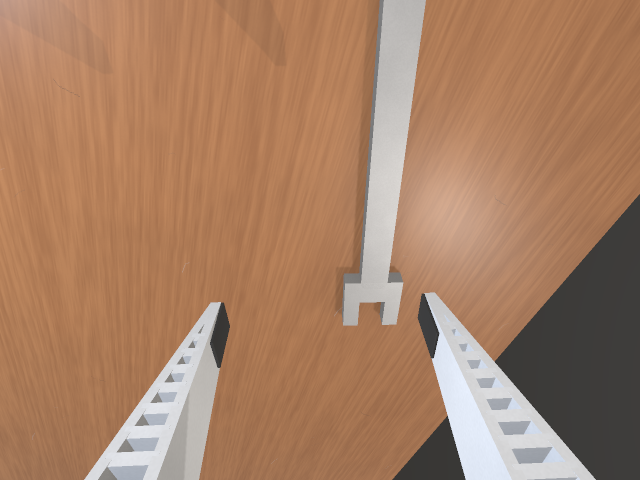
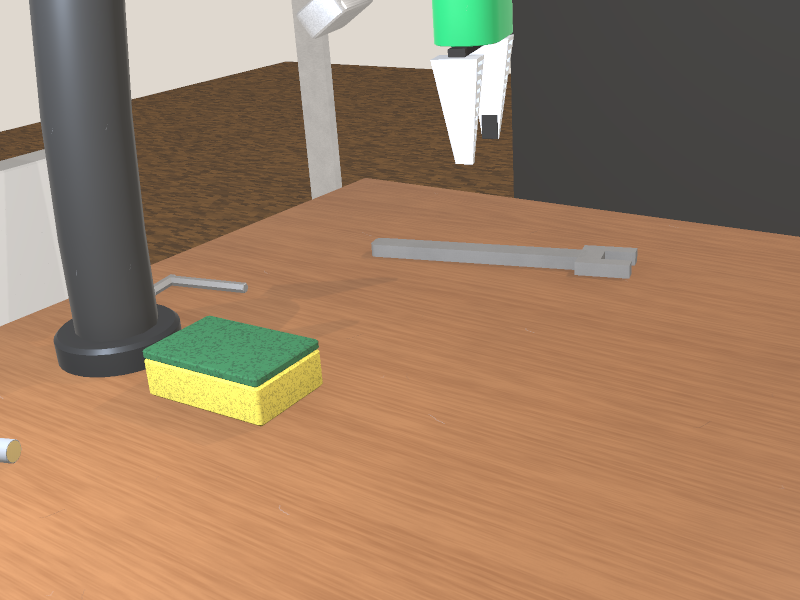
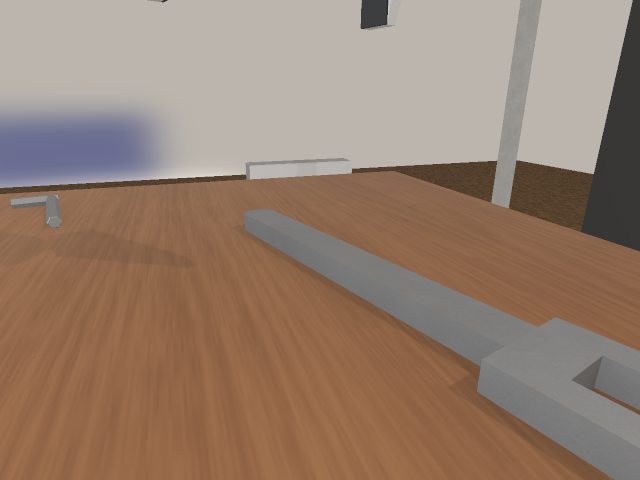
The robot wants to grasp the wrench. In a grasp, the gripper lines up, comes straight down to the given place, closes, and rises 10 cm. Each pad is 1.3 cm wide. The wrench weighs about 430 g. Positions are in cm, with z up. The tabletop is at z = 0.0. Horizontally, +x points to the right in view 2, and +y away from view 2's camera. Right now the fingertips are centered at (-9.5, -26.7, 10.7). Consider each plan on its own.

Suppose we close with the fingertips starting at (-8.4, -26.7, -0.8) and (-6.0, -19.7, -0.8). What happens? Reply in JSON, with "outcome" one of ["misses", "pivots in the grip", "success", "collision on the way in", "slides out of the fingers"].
{"outcome": "collision on the way in"}

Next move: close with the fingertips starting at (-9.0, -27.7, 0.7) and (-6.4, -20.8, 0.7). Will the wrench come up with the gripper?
Yes

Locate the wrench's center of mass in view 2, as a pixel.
(509, 255)

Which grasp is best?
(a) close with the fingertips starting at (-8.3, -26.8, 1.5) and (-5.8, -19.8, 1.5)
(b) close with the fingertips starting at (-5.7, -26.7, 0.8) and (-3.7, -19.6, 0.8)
(b)

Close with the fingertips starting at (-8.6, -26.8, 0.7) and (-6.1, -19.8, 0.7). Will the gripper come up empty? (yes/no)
no

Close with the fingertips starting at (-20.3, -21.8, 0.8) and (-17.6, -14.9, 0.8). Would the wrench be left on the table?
Yes.

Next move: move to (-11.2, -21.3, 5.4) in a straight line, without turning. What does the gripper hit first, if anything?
Nothing

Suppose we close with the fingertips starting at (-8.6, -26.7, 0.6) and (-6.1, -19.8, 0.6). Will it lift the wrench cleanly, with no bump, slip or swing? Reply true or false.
true

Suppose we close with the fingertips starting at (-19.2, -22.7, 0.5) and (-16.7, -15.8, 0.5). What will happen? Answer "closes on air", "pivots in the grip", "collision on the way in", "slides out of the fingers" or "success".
pivots in the grip

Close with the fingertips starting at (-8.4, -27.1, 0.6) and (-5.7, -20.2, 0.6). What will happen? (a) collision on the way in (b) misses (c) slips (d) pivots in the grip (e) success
e

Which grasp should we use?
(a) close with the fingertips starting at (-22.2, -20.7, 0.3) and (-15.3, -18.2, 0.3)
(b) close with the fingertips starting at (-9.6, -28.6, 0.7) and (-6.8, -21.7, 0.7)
(b)
